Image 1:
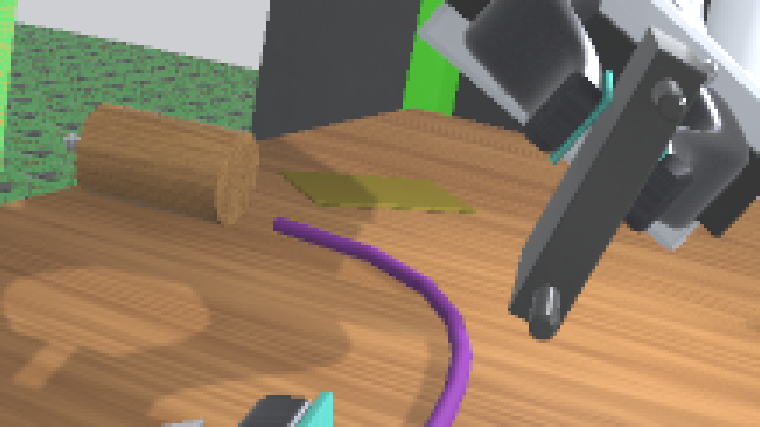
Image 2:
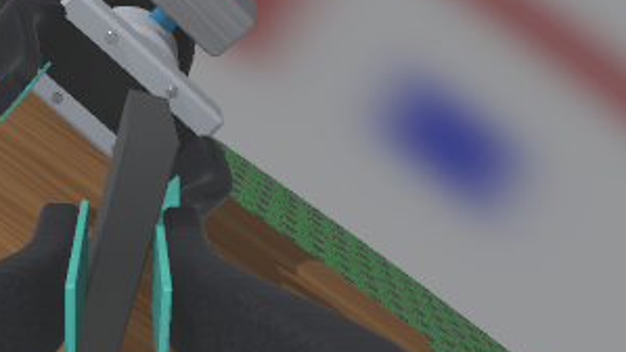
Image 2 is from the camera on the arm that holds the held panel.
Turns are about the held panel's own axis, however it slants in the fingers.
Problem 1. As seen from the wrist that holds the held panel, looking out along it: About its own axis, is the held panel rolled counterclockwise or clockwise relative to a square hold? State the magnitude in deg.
clockwise, 12.6 degrees
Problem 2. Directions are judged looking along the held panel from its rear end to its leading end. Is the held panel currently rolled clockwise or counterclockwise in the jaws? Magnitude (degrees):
clockwise, 12.6 degrees
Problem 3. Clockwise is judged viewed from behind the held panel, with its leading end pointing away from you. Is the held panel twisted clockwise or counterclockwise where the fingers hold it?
clockwise
